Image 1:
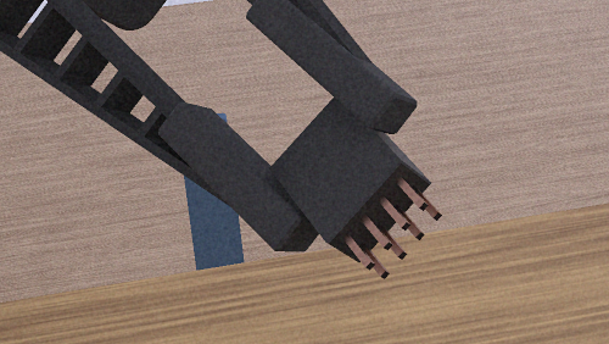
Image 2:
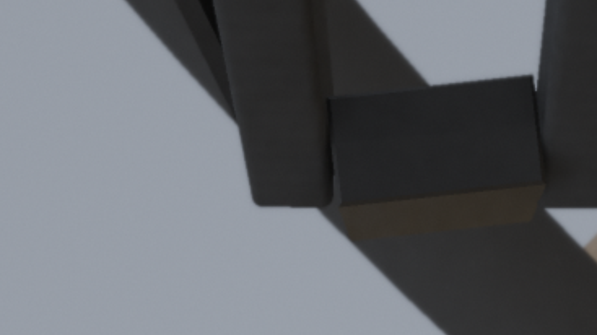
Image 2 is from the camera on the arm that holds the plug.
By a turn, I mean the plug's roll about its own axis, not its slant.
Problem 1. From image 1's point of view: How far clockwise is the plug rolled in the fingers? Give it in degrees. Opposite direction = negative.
7
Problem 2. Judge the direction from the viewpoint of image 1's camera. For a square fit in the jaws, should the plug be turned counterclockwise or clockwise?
counterclockwise
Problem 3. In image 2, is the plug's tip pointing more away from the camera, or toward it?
away
